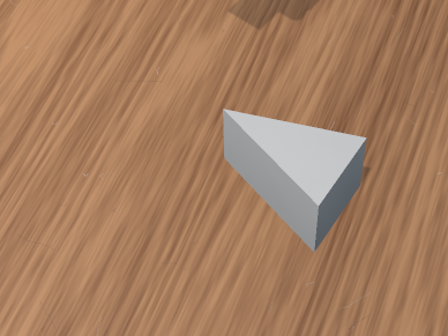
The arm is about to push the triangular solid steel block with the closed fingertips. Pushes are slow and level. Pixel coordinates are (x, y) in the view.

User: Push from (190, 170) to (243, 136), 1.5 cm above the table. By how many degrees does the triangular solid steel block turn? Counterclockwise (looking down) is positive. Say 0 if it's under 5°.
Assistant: -25

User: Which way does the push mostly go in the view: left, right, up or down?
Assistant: right
